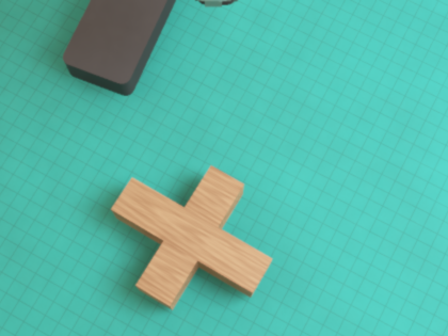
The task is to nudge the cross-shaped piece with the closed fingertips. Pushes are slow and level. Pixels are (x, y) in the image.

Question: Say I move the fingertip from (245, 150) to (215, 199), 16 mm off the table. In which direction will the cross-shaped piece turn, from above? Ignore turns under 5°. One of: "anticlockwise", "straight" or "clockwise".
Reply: straight
